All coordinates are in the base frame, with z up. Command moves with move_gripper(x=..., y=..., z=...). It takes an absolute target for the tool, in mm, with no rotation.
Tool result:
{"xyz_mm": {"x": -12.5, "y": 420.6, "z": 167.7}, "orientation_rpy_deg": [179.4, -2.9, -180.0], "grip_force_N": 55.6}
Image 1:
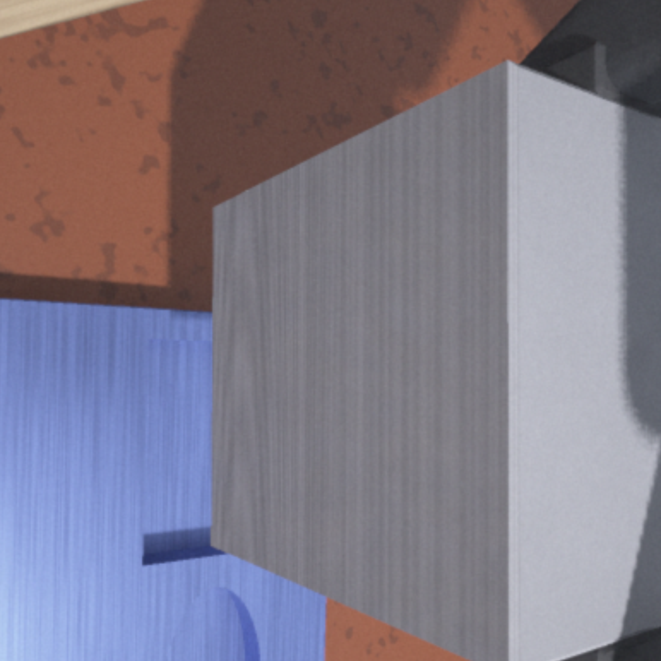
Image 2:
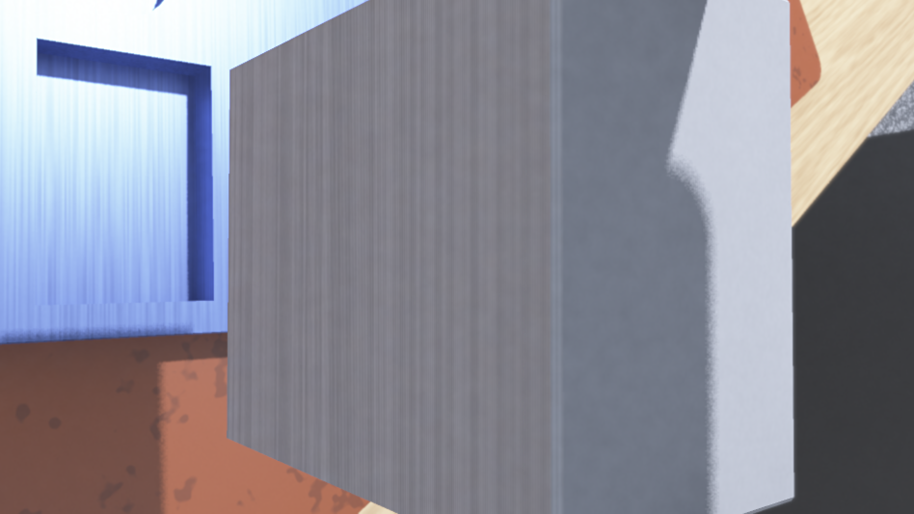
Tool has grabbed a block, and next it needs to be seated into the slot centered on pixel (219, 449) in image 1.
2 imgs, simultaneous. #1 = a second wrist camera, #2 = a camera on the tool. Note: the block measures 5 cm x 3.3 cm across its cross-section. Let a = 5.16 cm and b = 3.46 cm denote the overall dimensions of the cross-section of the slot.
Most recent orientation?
[179.4, -2.9, -180.0]
